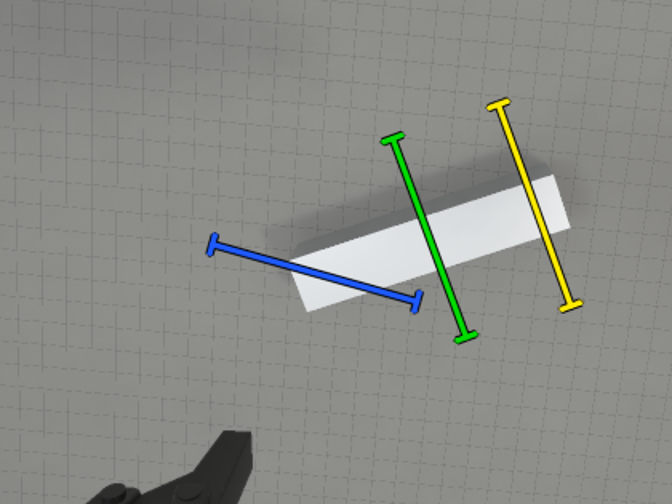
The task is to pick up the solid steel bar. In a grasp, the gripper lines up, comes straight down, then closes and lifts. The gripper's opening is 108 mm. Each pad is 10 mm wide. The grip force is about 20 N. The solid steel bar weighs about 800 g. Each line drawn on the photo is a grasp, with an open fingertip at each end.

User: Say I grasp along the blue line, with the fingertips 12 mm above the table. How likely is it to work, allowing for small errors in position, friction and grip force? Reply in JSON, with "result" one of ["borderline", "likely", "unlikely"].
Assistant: {"result": "unlikely"}
